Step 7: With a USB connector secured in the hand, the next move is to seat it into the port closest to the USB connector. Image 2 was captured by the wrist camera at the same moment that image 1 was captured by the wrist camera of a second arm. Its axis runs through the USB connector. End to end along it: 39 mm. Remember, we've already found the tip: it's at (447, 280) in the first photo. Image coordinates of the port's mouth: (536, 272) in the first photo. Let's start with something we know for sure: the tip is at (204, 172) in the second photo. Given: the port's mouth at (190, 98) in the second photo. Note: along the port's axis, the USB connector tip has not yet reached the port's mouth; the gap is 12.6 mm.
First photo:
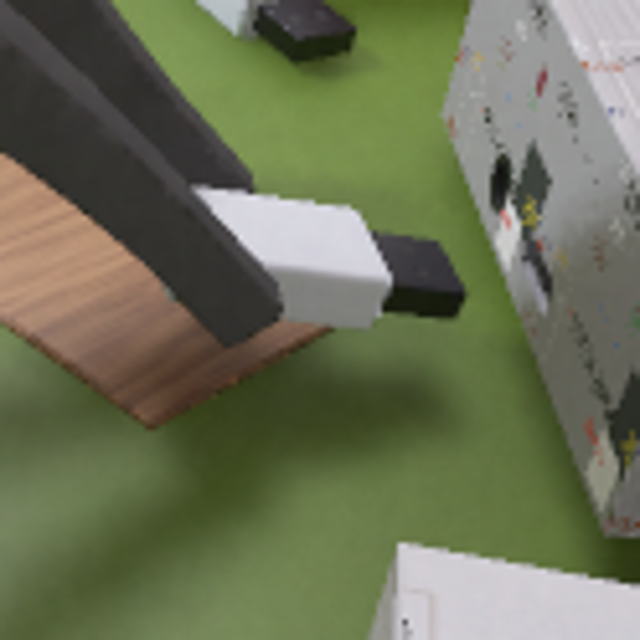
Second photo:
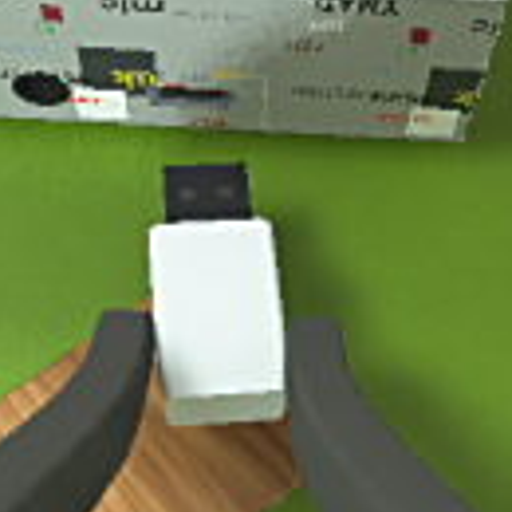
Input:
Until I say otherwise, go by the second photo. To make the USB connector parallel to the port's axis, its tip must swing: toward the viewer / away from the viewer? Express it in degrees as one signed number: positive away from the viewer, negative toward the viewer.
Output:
-9
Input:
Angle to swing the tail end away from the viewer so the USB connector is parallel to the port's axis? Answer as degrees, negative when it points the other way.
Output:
9
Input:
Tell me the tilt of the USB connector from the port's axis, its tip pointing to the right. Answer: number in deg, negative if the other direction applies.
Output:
-7
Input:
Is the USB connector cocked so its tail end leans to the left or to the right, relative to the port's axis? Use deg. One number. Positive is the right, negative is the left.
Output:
7
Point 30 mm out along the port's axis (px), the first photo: (314, 258)
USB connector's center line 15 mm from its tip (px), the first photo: (343, 266)
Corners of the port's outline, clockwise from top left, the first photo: (531, 229), (554, 284), (542, 317), (520, 261)
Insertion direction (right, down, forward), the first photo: [0.98, 0.04, 0.17]
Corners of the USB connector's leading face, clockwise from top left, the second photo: (161, 164), (245, 160), (245, 180), (163, 184)
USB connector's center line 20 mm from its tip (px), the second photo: (214, 285)
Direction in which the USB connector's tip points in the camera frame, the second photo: [-0.14, -0.83, 0.54]
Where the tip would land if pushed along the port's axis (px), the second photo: (208, 100)
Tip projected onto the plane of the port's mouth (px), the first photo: (540, 286)
